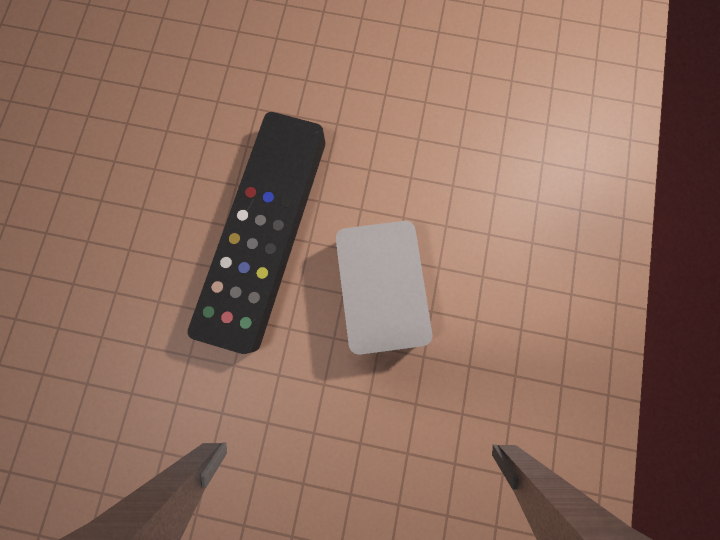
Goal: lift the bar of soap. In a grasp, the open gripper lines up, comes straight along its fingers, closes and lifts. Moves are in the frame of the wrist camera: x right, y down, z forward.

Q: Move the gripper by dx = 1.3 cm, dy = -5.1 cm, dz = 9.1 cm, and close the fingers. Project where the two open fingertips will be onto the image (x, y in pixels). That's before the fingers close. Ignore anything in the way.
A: [306, 286] and [455, 287]

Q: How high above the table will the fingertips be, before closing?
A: 1.9 cm

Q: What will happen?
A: It's held firmly, and lifts cleanly.
